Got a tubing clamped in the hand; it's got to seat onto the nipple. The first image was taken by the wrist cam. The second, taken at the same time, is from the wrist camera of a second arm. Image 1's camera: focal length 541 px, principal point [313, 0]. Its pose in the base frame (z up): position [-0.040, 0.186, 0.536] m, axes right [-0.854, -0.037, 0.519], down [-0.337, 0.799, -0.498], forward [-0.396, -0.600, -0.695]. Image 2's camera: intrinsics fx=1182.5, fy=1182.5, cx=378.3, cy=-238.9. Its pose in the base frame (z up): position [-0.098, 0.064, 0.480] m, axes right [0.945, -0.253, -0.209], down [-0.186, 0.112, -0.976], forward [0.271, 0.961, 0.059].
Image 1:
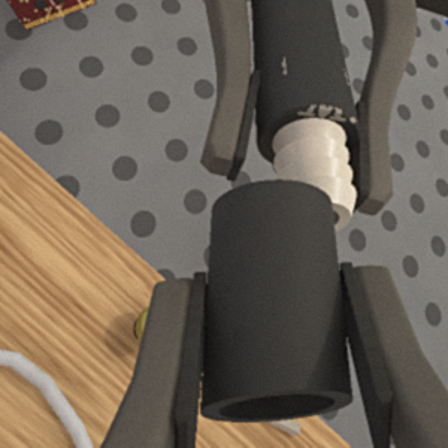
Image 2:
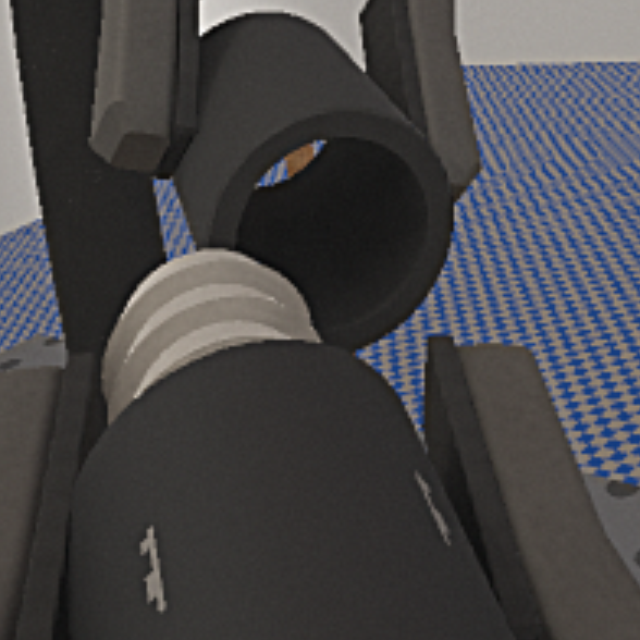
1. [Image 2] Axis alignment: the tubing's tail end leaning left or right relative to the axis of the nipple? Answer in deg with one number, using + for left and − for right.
2
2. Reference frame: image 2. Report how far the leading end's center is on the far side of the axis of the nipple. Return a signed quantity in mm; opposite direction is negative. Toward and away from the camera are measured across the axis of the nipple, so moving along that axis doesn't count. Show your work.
Image 2: leading end at [334, 235], nipple at [201, 322]
Image 1: leading end at [272, 207], nipple at [319, 220]
Let g be the gap along the axis, d the offset away from image 2's camera, and s the offset to the right in image 2
s ≈ 11.7 mm
In image 2 it looks 2.6 mm out along the axis: 0.59 g - 0.8 d + 0.08 s = 2.6
In image 1 it looks -3.0 mm out along the axis: 0.88 g + 0.34 d - 0.33 s = -3.0
Solving: g = 1.4 mm, d = -1.1 mm
Final answer: -1.1
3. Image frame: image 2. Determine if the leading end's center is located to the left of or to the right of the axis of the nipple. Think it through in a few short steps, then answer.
Leading end at [334, 235], nipple at [201, 322]
Gap along the axis ≈ 1.4 mm
Pushed straight on, it lands at [339, 245]
Its miss has a component of 157.0 px right
Scale that way ≈ 13.38 px/mm
Offset = 157.0 / 13.38 = 11.7 mm
Final answer: Right
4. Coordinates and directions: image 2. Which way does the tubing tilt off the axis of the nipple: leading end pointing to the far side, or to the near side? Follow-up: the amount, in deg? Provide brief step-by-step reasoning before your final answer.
Leading end at [334, 235]
20 mm back along its center line: [277, 140]
If it were straight, that would be at [278, 120]
The difference has a component of 17.2 px to the far side
At about 9.42 px/mm, that's 17.2 / 9.42 = 1.8 mm
Its tail end leans asin(1.8 / 20) = 5° that way, so its leading end points to the near side
Final answer: Near side, 5 degrees
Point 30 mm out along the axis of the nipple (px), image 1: [344, 417]
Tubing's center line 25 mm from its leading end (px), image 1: [276, 381]
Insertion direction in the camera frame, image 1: [-0.11, -0.63, 0.77]
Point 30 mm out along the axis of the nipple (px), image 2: [152, 138]
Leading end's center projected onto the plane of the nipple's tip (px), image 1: [272, 200]
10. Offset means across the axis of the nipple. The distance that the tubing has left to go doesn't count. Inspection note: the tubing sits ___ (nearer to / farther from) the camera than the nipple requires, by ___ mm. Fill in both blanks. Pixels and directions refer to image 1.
Nearer to, 8.6 mm
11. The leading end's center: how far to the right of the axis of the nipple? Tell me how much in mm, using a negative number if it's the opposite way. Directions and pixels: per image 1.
-8.1
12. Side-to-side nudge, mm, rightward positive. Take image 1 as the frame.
8.1 mm
